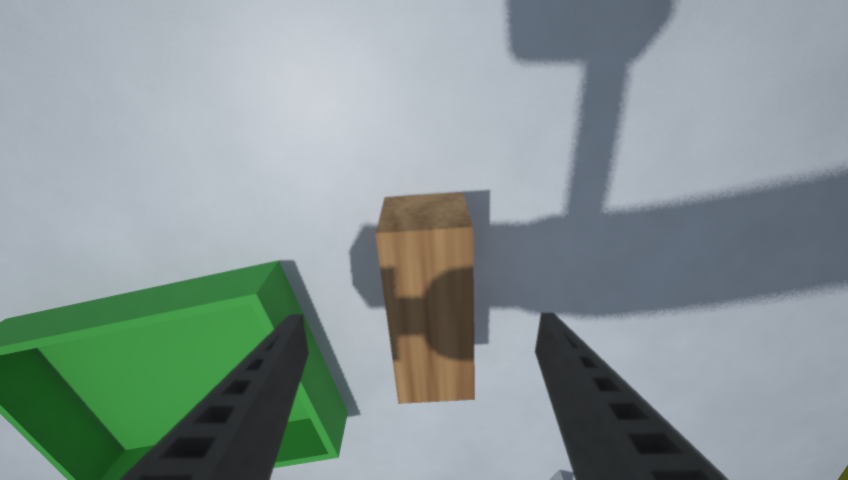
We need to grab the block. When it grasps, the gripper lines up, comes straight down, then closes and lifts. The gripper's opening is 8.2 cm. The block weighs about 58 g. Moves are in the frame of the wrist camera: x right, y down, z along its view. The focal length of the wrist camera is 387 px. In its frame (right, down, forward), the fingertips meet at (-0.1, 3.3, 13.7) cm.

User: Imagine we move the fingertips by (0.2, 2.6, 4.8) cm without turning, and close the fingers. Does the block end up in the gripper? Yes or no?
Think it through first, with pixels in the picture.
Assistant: Open fingertips: (341, 364) and (513, 363)
Their height above the table: 1.5 cm
Way in: clear.
The fingers overlap it by 2.1 cm from their tips.
Width at the pads: 3.2 cm
Once gripped, the pads press on it head-on.
Weight: about 58 g
Center of mass: (430, 298), 3.8 cm horizontally from the middle of where it's gripped
The pads can hold that.
Answer: Yes
